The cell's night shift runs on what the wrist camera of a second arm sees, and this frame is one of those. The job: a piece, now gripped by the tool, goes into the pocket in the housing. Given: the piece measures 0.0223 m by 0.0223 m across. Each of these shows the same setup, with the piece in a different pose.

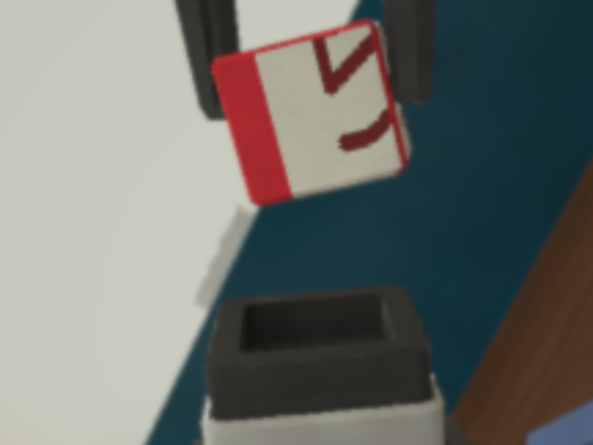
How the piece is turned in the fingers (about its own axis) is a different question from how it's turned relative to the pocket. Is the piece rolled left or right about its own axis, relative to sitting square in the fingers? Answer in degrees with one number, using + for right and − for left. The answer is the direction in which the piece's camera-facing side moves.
13
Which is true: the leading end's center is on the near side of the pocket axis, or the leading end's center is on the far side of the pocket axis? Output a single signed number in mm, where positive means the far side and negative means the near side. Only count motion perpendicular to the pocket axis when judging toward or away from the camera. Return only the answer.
-1.3
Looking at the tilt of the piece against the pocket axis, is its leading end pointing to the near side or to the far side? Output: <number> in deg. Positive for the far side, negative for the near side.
-3
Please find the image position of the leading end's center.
x=336, y=179
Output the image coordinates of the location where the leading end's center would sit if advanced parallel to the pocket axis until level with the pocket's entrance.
x=347, y=320

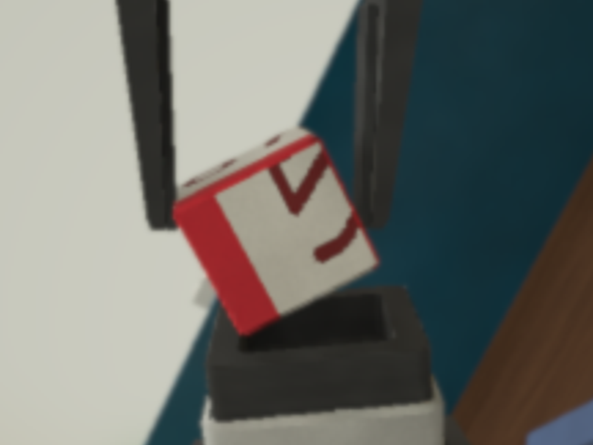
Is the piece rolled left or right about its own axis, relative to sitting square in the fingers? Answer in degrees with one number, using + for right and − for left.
-1
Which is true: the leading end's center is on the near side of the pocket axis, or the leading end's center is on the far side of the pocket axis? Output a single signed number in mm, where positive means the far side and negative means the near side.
-2.8
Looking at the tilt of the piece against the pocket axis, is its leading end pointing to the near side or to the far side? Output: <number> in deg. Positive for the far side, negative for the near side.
1
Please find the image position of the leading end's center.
x=303, y=283
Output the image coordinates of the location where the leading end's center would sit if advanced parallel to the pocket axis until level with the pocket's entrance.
x=307, y=327

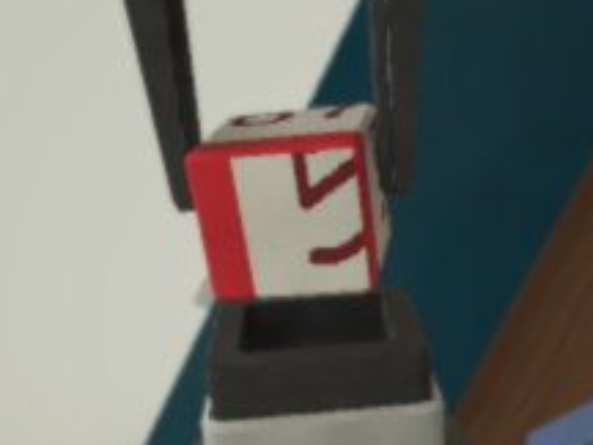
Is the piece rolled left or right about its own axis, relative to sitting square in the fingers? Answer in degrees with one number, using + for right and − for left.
-12
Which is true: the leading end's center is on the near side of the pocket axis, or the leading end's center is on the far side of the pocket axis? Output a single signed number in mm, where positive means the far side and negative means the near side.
-8.6
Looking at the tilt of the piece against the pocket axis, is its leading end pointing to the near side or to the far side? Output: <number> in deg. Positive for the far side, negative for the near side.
6
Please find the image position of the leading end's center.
x=307, y=266
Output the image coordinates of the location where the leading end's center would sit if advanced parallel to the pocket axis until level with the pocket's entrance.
x=313, y=339
